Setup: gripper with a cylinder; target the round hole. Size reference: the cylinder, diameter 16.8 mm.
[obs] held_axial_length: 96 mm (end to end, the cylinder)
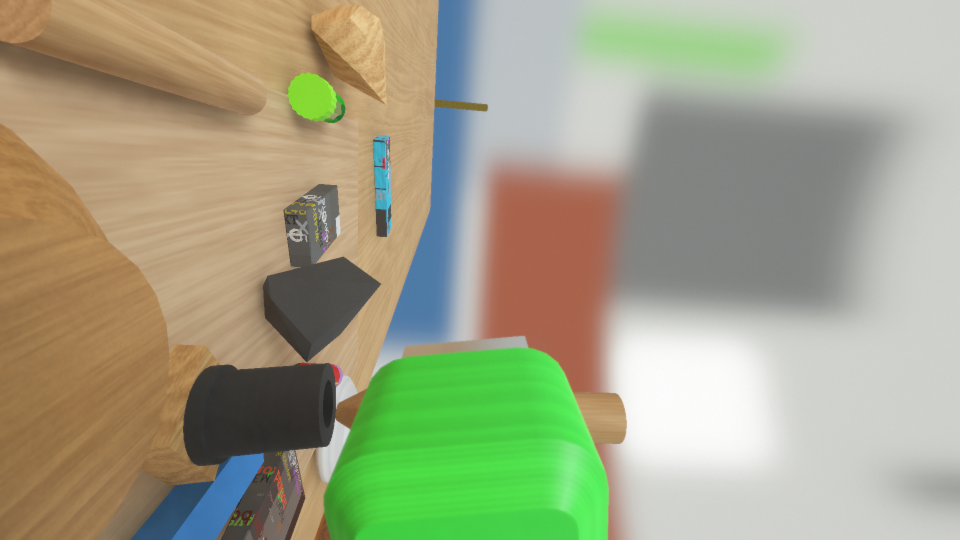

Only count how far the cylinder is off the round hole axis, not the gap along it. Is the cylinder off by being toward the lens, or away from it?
Toward the lens, 14 mm.
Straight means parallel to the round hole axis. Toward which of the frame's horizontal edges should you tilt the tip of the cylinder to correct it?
Toward the bottom edge
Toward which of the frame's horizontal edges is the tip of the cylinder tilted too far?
Toward the top edge
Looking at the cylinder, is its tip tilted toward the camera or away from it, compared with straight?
away
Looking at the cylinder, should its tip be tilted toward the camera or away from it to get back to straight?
toward
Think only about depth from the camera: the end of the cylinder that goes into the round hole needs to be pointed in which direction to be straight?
Toward the camera
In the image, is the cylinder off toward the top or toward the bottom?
Bottom
